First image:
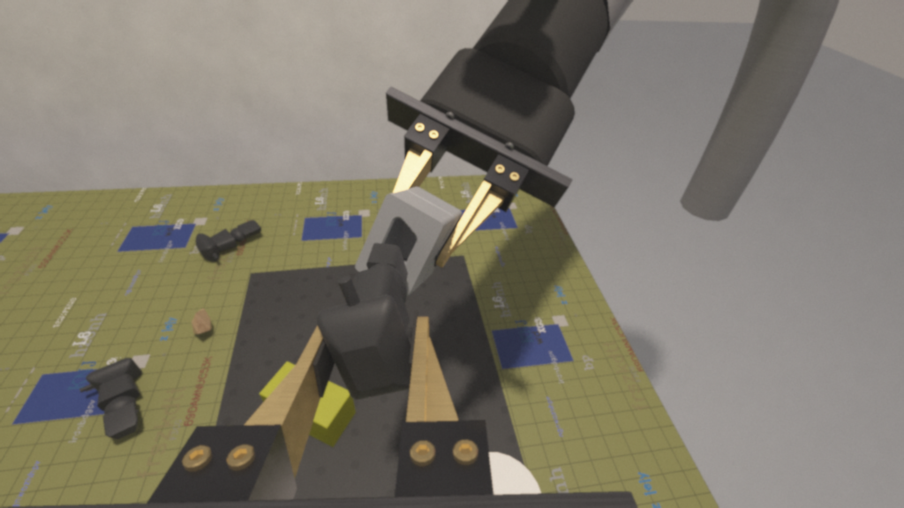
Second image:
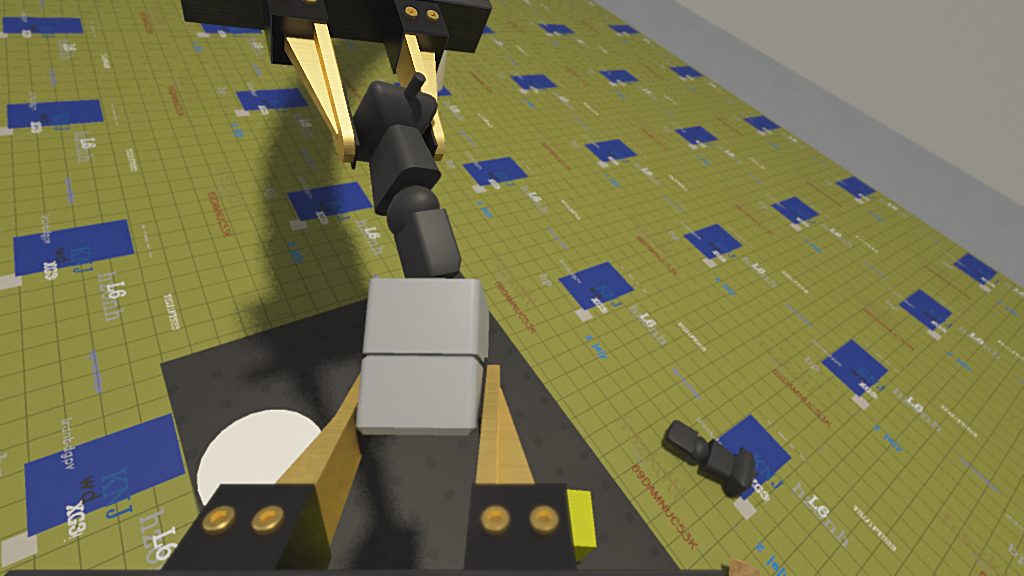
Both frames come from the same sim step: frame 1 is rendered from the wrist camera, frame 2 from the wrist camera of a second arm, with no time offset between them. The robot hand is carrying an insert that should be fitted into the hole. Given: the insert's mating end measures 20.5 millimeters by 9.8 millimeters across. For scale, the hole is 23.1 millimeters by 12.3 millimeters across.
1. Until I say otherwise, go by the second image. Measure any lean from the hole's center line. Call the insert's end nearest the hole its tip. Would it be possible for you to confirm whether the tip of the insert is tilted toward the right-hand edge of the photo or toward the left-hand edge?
It is tilted toward the right-hand edge.

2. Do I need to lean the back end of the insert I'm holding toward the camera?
Yes.

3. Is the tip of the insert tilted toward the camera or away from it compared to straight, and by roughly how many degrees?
Toward the camera, 7.4°

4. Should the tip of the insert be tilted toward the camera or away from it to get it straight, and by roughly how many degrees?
Away from the camera, 7.4°

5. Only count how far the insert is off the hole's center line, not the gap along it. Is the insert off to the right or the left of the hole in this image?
The left

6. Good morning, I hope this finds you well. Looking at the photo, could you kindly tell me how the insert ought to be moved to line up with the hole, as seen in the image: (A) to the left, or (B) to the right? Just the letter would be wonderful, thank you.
B

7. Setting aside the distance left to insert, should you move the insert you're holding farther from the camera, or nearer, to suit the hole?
Nearer

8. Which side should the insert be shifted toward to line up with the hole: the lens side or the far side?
the lens side
